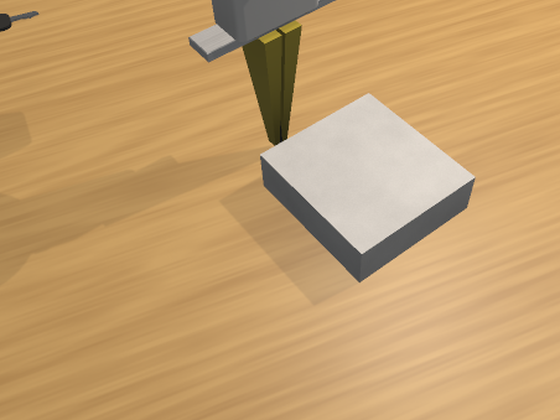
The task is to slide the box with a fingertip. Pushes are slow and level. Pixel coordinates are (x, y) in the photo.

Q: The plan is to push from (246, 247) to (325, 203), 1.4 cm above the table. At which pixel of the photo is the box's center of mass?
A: (364, 181)

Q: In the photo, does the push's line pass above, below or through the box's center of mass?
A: Through it

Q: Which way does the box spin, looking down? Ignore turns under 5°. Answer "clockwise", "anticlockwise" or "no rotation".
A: no rotation
